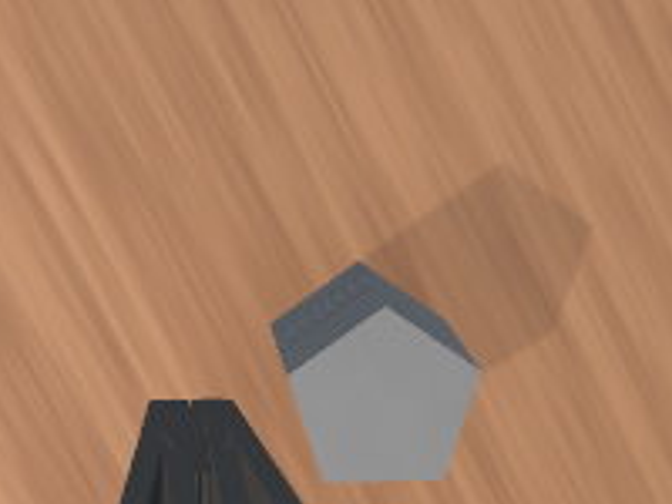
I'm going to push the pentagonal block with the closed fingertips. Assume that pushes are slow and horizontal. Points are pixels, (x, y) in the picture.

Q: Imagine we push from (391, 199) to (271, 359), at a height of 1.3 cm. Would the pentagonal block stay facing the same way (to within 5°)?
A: No.
